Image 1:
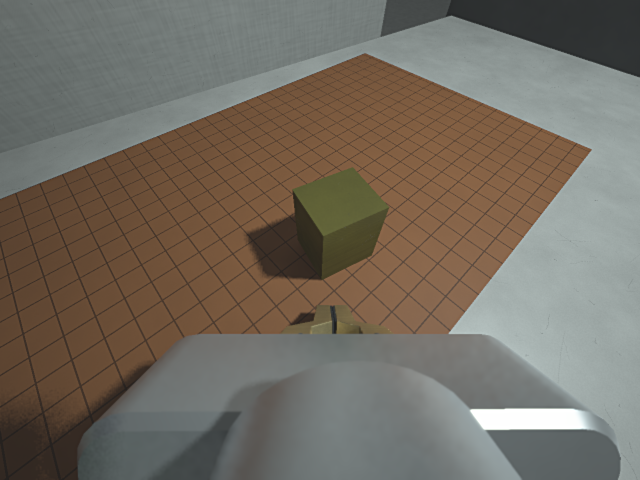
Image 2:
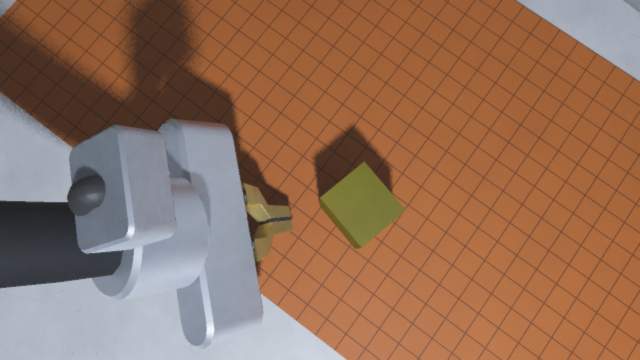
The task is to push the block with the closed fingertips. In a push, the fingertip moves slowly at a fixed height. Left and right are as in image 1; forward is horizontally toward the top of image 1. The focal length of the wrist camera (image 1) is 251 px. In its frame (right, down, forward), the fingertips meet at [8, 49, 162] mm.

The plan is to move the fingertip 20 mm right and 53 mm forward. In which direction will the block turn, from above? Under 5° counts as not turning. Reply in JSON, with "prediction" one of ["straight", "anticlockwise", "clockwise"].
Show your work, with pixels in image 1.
The push goes from [331, 316] to [356, 246].
In image 1, it goes mostly up.
The center of mass is at [336, 226]. Projected to the push's height, it's at [334, 240].
The push's line passes right of the center of mass.
Pushing up, right of the center of mass, turns it counterclockwise.
Answer: {"prediction": "anticlockwise"}

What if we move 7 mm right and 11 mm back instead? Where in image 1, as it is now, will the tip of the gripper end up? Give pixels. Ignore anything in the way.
[344, 333]

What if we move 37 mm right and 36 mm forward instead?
[382, 266]

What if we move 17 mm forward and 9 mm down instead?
[330, 296]

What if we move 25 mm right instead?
[371, 316]

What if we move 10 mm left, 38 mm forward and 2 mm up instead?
[316, 263]

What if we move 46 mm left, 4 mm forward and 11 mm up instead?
[258, 303]
